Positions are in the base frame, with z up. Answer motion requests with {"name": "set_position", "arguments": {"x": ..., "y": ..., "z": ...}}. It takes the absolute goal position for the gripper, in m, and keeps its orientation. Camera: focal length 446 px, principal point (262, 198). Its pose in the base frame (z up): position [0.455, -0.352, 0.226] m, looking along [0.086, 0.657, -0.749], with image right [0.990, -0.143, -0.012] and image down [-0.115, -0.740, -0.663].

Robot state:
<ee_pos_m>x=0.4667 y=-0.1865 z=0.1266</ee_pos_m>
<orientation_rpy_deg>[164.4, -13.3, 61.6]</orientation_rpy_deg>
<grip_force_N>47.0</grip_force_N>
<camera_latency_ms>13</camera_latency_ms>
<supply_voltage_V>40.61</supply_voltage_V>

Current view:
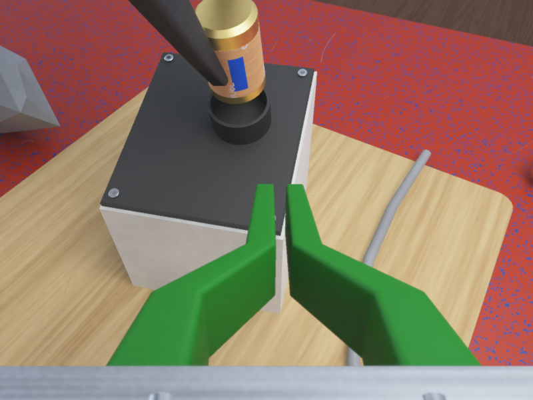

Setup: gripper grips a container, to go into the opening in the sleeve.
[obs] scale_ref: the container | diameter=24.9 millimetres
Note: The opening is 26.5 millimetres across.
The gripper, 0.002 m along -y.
{"name": "set_position", "arguments": {"x": 0.4667, "y": -0.1885, "z": 0.1266}}

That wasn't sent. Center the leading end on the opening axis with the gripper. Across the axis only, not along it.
{"name": "set_position", "arguments": {"x": 0.4657, "y": -0.1868, "z": 0.1264}}
